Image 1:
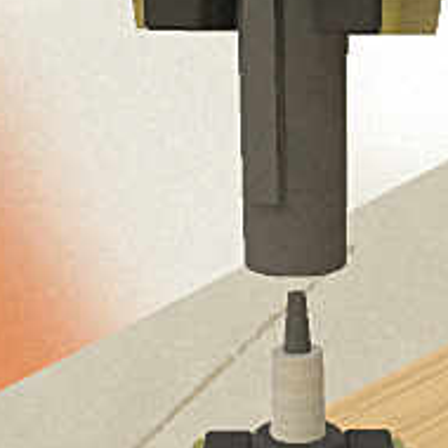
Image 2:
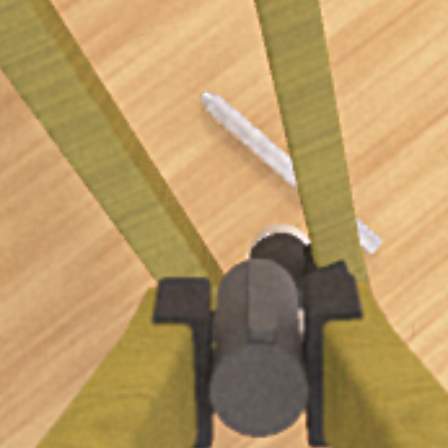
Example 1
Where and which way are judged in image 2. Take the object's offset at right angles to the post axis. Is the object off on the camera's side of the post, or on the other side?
the camera's side
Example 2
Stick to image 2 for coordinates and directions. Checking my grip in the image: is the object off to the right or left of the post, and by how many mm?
Left, 5 mm
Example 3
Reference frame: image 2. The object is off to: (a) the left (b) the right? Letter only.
a
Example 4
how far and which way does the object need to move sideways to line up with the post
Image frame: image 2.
5 mm right
